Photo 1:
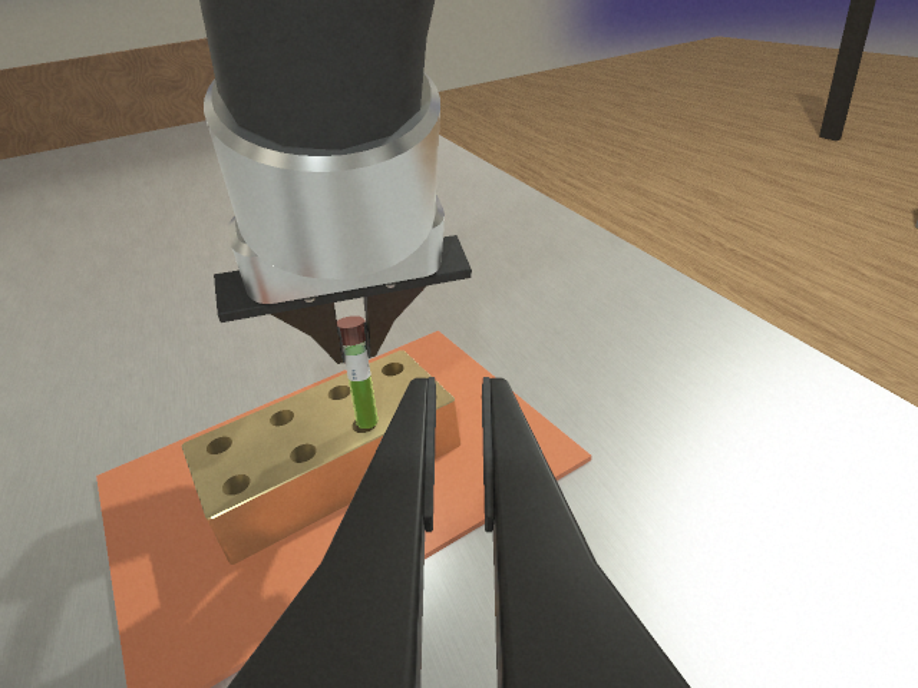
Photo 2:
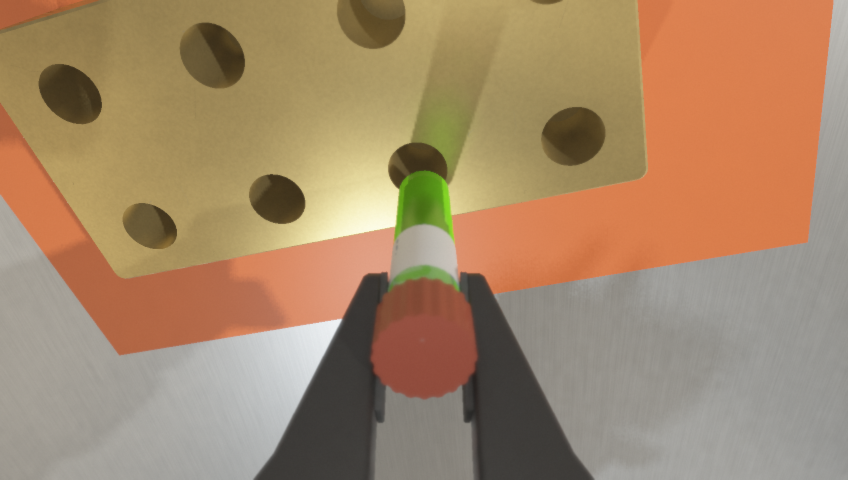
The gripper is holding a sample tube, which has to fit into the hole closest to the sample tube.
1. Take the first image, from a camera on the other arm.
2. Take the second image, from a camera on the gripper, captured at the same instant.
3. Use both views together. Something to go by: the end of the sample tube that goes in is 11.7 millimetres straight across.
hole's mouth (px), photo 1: [364, 424]
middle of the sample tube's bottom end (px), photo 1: [367, 423]
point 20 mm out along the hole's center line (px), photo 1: [357, 396]
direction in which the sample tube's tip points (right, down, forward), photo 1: [0.08, 0.89, 0.45]
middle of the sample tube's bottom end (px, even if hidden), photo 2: [424, 193]
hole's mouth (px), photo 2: [417, 170]
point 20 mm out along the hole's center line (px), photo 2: [410, 213]
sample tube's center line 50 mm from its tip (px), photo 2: [424, 315]
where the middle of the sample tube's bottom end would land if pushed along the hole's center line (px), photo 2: [424, 185]
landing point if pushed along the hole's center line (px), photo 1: [368, 428]
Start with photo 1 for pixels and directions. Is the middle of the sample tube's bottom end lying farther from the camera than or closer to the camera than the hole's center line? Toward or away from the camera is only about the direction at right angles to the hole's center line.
closer
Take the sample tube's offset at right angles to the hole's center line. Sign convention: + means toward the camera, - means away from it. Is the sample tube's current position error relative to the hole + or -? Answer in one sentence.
The error is +.
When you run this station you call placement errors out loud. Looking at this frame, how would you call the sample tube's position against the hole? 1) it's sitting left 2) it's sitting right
2
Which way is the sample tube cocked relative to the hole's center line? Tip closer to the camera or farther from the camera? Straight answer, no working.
closer
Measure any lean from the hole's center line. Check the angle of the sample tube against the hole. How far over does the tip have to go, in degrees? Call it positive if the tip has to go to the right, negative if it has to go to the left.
+3.6°
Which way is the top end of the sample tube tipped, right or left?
It's tipped right.
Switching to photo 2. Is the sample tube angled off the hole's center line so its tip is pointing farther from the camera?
yes
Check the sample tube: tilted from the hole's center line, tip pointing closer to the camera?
no
